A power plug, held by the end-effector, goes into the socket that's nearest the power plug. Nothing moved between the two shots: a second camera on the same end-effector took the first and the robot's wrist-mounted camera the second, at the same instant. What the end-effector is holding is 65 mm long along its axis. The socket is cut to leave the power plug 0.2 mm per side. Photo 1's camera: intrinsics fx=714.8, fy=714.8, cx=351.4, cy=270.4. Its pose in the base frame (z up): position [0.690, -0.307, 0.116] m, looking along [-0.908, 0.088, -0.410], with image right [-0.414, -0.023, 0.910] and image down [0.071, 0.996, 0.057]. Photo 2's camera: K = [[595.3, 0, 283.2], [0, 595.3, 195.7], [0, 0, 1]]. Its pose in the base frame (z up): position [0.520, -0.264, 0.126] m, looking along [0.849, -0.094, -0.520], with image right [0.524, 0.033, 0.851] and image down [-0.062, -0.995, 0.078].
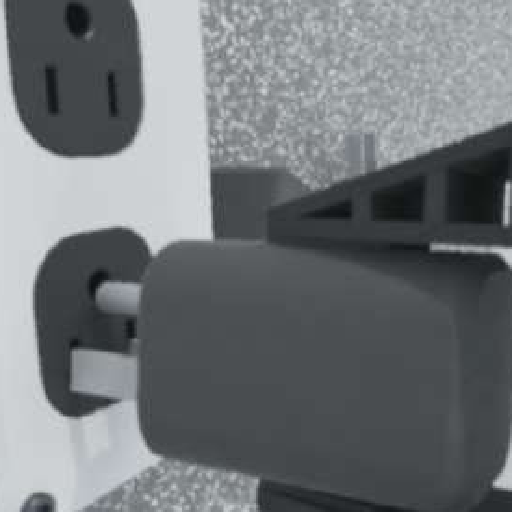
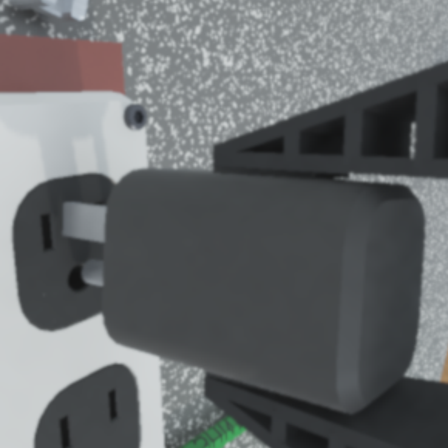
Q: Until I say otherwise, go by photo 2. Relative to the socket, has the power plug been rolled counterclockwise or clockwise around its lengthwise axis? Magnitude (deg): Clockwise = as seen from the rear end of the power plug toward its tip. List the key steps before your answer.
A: Across its tip, its midline runs from (89, 281) to (92, 201)
Matched to the socket, that would run from (93, 280) to (87, 202)
So it's rolled about 8° clockwise
=> clockwise, 8°

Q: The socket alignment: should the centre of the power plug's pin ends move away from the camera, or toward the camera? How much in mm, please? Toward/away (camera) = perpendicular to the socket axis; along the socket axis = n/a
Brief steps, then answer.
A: Photo 2: tip at (90, 241), socket at (77, 250)
Photo 1: tip at (104, 332), socket at (104, 319)
Let g be the gap along the axis, d the offset away from photo 2's camera, and s the offset downward in photo 2
s ≈ -2.1 mm
In photo 2 it looks 2.1 mm out along the axis: 0.65 g + 0.76 d + 0.01 s = 2.1
In photo 1 it looks 0.3 mm out along the axis: 0.73 g - 0.68 d + 0.04 s = 0.3
Solving: g = 1.7 mm, d = 1.3 mm
=> toward, 1.3 mm

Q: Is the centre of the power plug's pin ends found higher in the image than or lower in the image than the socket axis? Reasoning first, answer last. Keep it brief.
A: Tip at (90, 241), socket at (77, 250)
Gap along the axis ≈ 1.8 mm
Pushed straight in, it lands at (84, 240)
Its miss has a component of 10.4 px up in the image
Scale that way ≈ 5.0 px/mm
Offset = 10.4 / 5.0 = 2.1 mm
=> higher

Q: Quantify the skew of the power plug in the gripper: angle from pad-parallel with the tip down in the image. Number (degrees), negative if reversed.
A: 0

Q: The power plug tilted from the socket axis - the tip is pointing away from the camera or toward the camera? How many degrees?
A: 0°
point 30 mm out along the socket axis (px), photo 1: (257, 336)
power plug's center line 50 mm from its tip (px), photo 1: (388, 366)
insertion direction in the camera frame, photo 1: [-0.91, -0.06, 0.41]
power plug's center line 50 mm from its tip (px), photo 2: (306, 279)
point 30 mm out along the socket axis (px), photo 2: (192, 271)
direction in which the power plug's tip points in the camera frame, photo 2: [-0.85, -0.08, 0.52]
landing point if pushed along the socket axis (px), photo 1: (96, 331)

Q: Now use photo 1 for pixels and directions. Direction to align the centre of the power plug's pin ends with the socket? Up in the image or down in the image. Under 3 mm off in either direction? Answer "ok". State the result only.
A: ok
